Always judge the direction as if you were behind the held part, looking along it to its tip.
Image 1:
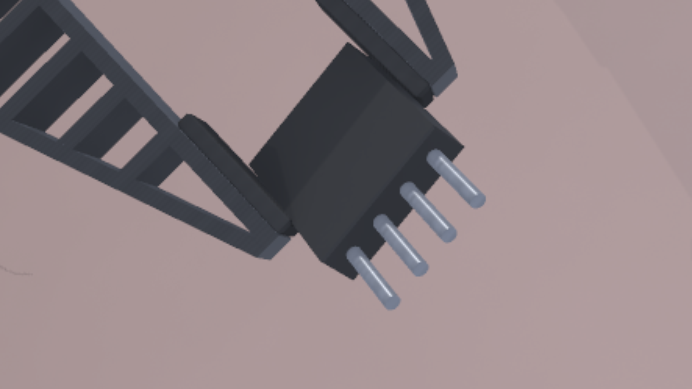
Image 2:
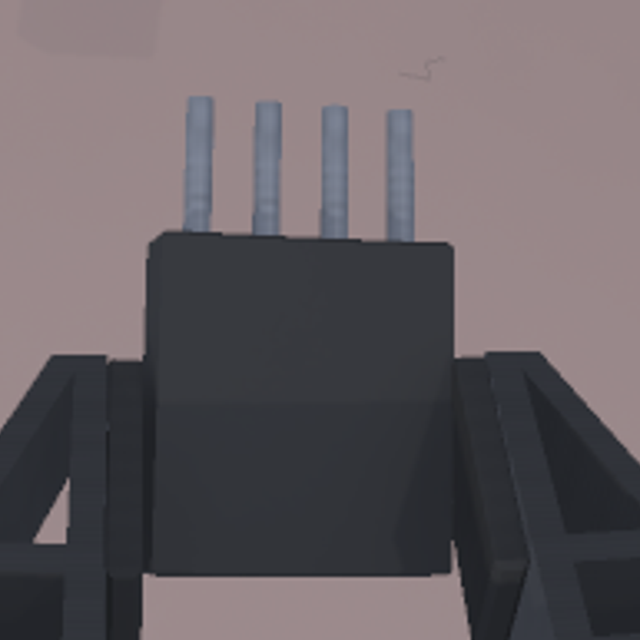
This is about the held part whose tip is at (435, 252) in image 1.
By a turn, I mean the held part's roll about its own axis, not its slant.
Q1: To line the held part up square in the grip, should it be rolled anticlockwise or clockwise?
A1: Anticlockwise

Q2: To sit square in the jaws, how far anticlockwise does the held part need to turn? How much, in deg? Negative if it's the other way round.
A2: 9
